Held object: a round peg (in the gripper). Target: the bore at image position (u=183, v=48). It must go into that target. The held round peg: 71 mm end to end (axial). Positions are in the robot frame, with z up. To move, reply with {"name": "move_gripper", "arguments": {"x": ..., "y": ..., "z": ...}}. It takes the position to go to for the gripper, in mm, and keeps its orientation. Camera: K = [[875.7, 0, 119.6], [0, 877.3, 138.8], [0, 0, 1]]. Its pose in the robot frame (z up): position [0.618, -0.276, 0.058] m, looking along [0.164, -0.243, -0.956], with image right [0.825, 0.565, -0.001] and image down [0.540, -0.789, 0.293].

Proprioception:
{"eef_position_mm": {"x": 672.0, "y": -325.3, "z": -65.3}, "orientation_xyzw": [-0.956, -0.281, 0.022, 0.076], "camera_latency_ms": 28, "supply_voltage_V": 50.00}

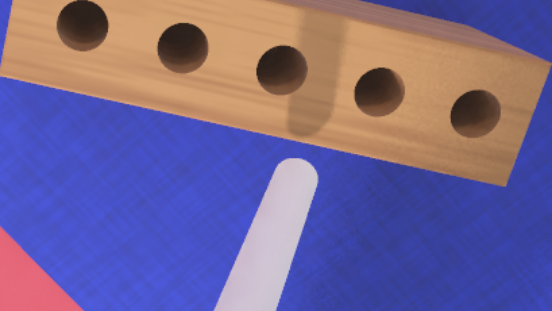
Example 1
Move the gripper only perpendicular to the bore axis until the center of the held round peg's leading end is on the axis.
{"name": "move_gripper", "arguments": {"x": 636.7, "y": -317.2, "z": -65.3}}
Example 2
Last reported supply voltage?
50.00 V
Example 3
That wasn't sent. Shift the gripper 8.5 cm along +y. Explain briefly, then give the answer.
Now at {"x": 672.0, "y": -325.3, "z": -65.3}
Move by {"x": 0.0, "y": 85.0, "z": 0.0}
x: 672.0 + 0.0 = 672.0
y: -325.3 + 85.0 = -240.3
z: -65.3 + 0.0 = -65.3
Answer: {"name": "move_gripper", "arguments": {"x": 672.0, "y": -240.3, "z": -65.3}}
